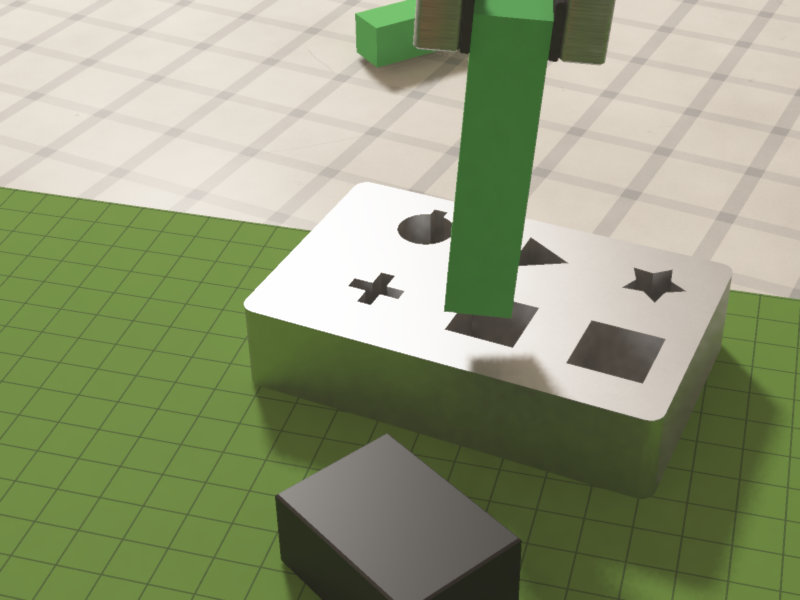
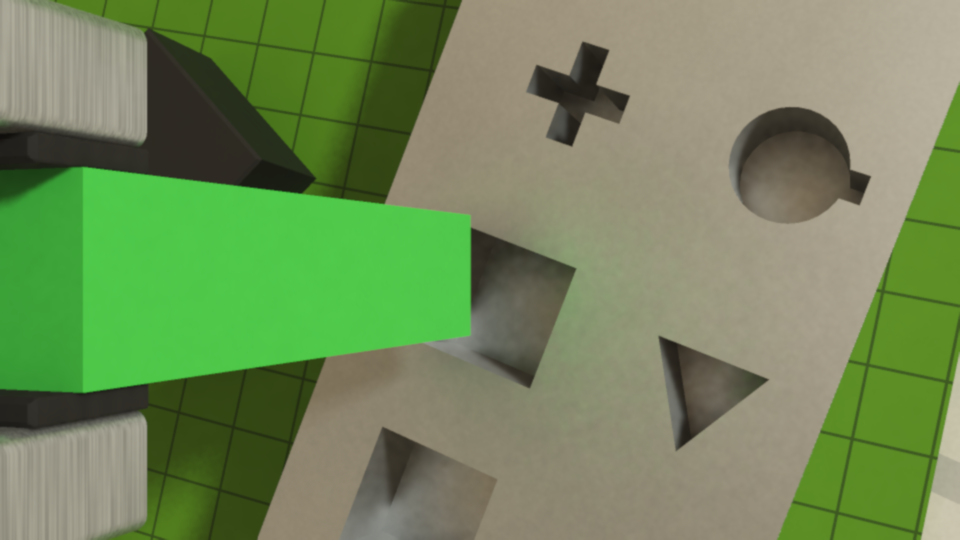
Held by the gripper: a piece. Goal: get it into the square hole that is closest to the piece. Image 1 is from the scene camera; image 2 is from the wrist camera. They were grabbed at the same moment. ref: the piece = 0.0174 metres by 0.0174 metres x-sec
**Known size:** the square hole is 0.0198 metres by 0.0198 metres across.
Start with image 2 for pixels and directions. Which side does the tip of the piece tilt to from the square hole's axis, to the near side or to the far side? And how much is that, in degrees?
2° to the near side

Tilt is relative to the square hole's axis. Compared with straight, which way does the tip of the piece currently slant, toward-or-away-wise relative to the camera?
Toward the camera

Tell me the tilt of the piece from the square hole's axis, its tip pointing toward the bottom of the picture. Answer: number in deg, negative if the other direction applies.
-5

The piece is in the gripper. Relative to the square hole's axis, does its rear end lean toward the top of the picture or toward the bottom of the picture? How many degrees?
5° down

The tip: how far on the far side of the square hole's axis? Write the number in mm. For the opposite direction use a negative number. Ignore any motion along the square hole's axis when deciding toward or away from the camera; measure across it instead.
8.8

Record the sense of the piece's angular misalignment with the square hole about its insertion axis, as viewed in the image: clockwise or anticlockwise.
anticlockwise

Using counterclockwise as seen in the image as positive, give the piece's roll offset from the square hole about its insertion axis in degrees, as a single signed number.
21
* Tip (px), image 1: (478, 294)
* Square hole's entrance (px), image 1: (492, 318)
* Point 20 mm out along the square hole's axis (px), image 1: (494, 257)
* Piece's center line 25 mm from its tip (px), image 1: (488, 215)
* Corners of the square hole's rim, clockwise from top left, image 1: (472, 290), (539, 307), (513, 348), (444, 329)
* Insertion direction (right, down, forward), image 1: [0.01, 0.81, 0.58]
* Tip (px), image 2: (415, 275)
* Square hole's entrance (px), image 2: (495, 305)
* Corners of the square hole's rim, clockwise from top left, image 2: (462, 224), (576, 268), (529, 388), (417, 340)
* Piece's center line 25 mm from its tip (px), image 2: (336, 276)
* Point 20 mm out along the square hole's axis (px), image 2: (454, 298)
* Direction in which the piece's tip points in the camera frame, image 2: [0.35, 0.00, 0.94]
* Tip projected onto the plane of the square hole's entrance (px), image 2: (446, 281)
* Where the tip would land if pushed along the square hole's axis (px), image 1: (477, 336)
